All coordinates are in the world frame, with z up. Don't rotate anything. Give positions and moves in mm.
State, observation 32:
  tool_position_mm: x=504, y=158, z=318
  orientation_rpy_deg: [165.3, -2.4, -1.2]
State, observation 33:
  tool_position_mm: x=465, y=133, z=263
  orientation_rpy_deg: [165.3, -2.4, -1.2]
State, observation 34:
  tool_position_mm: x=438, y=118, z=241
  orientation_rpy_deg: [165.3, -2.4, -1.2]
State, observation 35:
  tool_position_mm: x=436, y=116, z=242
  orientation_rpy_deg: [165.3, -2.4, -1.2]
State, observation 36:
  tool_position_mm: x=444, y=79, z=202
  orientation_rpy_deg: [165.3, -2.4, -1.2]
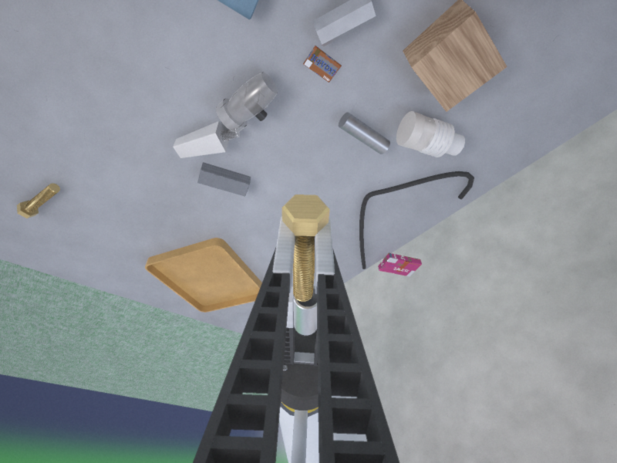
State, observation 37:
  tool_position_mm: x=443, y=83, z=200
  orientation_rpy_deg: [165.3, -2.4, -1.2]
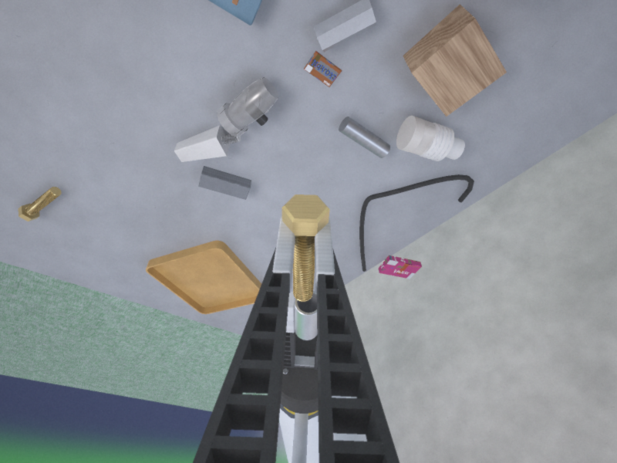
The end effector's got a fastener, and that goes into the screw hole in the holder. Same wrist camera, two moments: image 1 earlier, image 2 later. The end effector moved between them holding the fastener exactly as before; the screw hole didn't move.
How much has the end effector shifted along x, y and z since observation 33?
x=-22, y=-50, z=-63
